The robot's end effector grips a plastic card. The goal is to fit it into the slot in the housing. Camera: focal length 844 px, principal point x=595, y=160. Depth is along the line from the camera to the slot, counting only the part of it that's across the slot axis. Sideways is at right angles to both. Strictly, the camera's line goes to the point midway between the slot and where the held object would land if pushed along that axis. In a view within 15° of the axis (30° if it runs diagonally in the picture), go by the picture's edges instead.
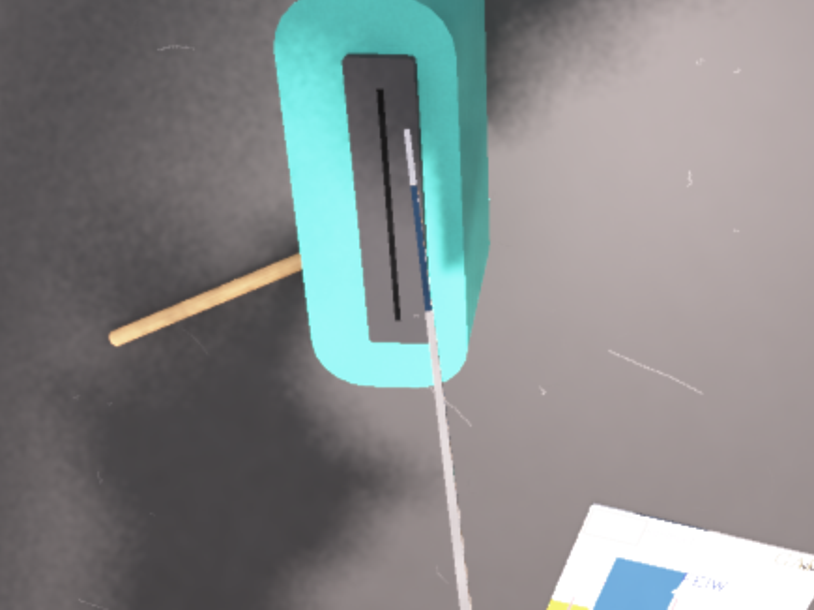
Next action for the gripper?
Tilt the plastic card's back end 18 degrees left and 7 degrees toward the camera, pivoting on its tip. Shift the plastic card 0.0086 m left and 0.0087 m away from the camera. Then guide it straight in.
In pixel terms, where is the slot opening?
x=389, y=212
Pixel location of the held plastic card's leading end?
x=422, y=249
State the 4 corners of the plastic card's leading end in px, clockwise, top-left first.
x=404, y=135, x=410, y=135, x=437, y=341, x=432, y=341
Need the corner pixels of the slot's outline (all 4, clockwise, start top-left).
x=376, y=93, x=383, y=93, x=400, y=317, x=394, y=316
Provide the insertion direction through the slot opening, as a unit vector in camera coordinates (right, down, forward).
[0.00, -0.42, 0.91]
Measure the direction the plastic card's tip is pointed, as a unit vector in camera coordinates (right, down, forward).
[-0.24, -0.60, 0.76]
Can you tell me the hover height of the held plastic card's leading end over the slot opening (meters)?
0.0222 m
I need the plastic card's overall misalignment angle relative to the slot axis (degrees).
19 degrees
